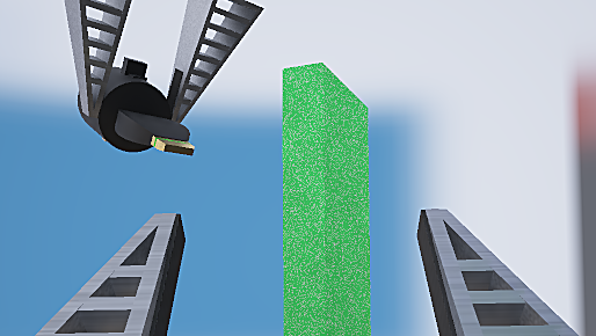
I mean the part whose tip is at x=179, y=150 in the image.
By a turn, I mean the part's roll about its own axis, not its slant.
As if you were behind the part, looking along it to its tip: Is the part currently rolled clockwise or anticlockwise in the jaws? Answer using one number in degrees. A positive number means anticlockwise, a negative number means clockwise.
-1

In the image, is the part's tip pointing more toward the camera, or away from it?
Toward
